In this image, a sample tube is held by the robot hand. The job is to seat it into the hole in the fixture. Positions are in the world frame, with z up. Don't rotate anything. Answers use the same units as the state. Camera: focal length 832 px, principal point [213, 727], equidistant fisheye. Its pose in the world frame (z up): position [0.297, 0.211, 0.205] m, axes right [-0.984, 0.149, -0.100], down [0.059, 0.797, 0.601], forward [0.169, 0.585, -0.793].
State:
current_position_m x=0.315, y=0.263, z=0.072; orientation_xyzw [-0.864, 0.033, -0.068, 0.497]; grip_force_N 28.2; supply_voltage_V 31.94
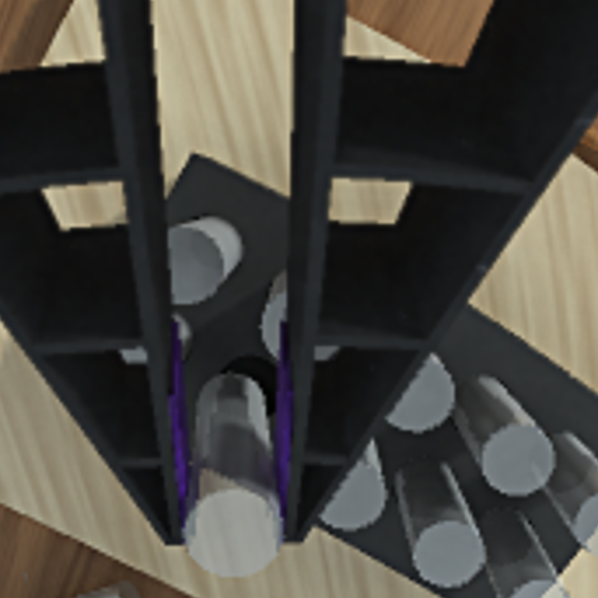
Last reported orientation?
[-0.864, 0.033, -0.068, 0.497]

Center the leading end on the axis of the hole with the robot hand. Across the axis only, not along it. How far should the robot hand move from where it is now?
x=-0.004, y=-0.001, z=0.000
